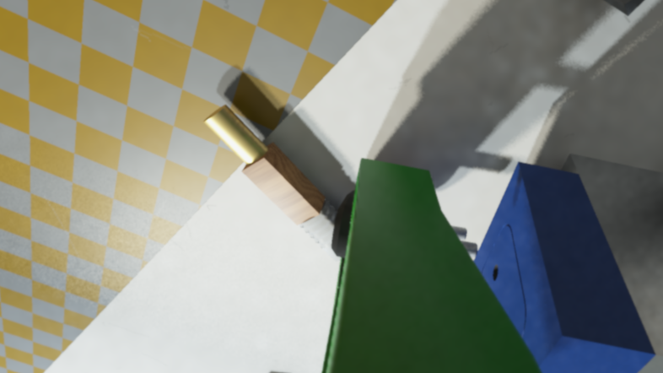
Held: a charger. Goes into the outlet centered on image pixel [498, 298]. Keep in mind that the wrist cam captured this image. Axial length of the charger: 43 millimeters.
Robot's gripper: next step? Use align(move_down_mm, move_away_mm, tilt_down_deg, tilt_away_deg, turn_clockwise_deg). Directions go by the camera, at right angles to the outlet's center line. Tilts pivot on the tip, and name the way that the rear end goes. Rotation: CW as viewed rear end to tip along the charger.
align(15.0, -10.6, -2, -2, 31)
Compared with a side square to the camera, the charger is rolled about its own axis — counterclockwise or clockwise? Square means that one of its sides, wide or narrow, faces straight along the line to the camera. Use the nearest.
Clockwise
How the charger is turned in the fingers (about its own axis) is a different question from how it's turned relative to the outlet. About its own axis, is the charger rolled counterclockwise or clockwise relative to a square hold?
Counterclockwise
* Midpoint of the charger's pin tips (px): [470, 241]
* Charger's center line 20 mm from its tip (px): [410, 231]
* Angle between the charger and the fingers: 94°
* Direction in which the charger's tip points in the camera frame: [0.99, 0.17, -0.01]
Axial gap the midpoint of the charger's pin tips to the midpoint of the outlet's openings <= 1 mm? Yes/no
No
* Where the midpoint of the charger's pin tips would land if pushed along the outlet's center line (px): [495, 246]
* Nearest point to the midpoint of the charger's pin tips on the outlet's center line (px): [472, 292]
